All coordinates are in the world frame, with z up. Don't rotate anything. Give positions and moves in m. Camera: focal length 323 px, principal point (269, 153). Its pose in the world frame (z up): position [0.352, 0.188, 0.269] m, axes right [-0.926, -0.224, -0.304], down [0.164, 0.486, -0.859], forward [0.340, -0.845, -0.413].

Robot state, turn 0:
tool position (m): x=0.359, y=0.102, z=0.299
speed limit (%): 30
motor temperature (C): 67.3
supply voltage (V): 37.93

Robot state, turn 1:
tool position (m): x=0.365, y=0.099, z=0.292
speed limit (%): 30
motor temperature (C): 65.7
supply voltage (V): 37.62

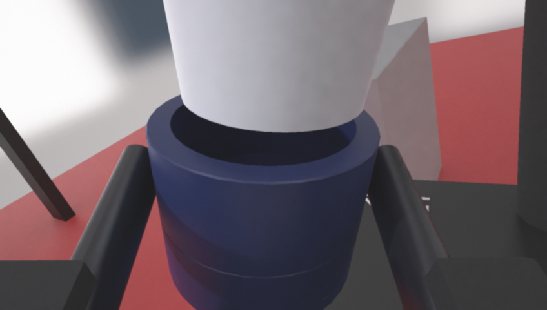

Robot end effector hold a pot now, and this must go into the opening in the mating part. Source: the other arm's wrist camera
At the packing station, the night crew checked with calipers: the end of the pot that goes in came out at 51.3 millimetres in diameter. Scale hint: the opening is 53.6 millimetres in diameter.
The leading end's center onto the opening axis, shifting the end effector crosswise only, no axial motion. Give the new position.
x=0.367, y=0.101, z=0.293
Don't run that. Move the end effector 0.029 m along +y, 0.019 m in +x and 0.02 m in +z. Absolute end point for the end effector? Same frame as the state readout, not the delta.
x=0.384, y=0.128, z=0.312
